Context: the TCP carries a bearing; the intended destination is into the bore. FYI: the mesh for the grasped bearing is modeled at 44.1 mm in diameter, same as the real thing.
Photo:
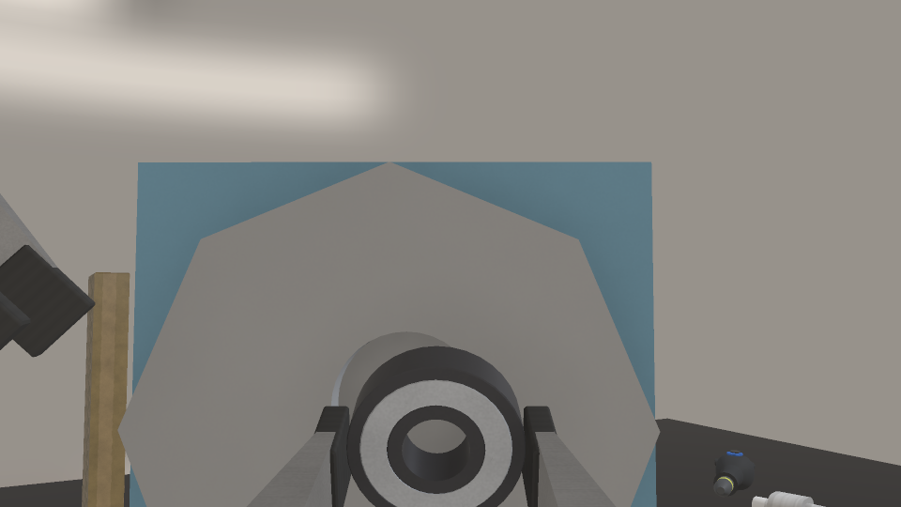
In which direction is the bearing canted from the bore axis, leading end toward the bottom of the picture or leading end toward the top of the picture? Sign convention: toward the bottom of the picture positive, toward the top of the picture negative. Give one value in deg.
-18
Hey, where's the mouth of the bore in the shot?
(406, 407)
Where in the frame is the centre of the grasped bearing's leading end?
(437, 424)
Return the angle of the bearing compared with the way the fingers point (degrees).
0
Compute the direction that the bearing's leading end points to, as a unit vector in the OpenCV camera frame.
[0.00, -0.25, 0.97]
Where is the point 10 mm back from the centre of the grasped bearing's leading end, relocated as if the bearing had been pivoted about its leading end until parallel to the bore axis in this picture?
(435, 431)
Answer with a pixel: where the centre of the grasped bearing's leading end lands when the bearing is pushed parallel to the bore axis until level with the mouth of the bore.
(439, 408)
